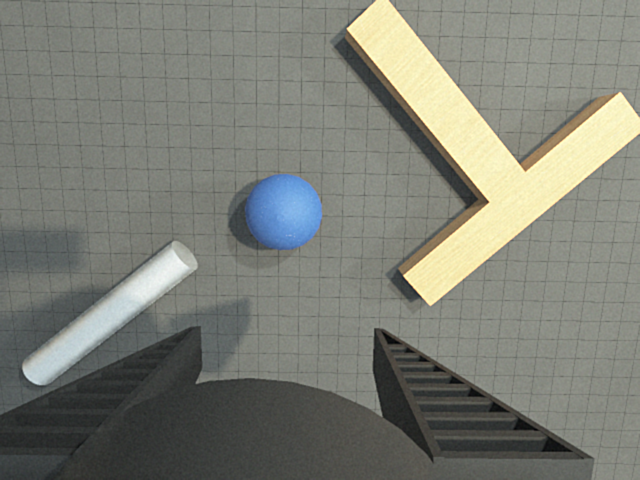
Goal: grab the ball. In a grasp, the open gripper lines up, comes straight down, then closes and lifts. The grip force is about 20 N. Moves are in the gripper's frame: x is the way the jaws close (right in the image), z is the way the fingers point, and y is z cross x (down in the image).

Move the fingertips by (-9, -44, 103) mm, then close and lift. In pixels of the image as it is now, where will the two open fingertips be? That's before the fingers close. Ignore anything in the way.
(228, 204) and (338, 206)

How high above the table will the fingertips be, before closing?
28 mm

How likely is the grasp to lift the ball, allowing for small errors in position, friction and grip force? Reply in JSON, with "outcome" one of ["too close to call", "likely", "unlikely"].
{"outcome": "likely"}
